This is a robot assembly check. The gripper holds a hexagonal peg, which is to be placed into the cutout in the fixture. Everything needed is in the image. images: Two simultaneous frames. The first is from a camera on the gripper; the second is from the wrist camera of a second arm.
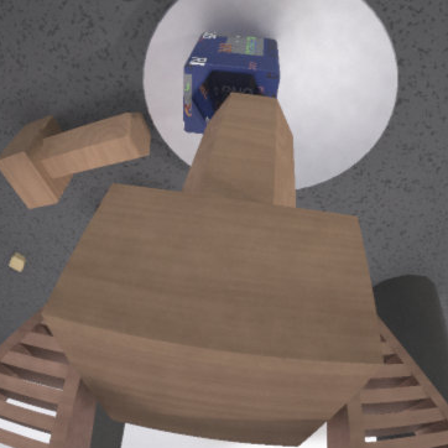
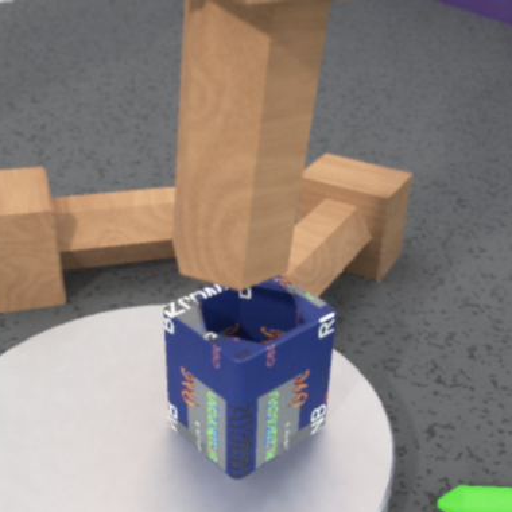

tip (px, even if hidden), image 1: [250, 127]
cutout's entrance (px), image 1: [229, 103]
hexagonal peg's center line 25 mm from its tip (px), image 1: [243, 171]
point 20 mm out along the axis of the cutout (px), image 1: [223, 133]
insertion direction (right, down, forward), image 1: [0.05, -0.71, 0.70]
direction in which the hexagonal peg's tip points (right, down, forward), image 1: [0.09, -0.65, 0.75]
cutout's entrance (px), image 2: [251, 308]
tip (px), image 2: [228, 260]
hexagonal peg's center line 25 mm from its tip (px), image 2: [239, 155]
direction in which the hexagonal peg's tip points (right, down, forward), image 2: [-0.15, 0.80, 0.58]
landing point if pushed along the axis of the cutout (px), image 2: [228, 322]
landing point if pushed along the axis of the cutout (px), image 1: [252, 103]
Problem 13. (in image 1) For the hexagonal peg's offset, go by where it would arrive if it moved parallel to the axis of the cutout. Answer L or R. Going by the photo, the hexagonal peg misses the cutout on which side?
R
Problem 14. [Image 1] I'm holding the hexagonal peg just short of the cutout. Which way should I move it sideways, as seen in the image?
Left.
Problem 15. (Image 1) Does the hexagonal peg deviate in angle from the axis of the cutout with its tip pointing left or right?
right
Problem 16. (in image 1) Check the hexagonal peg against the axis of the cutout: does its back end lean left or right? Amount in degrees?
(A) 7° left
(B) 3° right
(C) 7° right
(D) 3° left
D
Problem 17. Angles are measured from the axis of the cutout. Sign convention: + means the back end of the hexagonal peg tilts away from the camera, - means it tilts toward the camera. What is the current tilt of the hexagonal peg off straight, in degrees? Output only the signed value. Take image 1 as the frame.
-4
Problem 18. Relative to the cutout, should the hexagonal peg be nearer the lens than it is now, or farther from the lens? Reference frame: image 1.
Farther
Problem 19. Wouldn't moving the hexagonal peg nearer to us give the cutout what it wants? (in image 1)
No
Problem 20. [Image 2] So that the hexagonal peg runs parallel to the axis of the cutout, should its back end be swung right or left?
left
